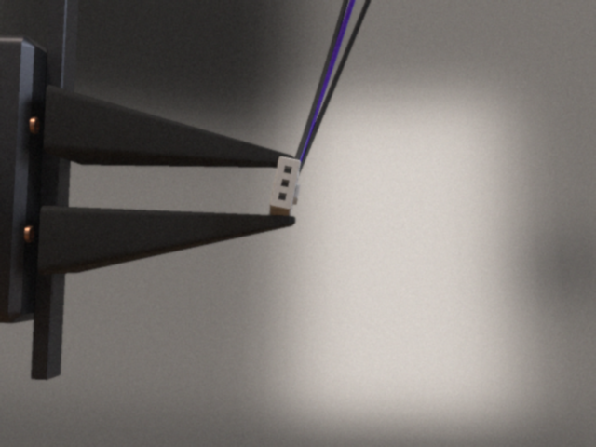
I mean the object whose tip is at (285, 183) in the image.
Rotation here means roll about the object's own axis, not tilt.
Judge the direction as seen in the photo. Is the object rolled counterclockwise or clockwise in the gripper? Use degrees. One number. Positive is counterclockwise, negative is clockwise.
-9
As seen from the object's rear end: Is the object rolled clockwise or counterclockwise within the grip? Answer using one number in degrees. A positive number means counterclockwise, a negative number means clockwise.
+9
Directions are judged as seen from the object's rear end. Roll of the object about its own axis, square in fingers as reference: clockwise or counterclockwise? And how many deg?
Counterclockwise, 9 deg
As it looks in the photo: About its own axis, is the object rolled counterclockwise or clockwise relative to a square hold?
Clockwise
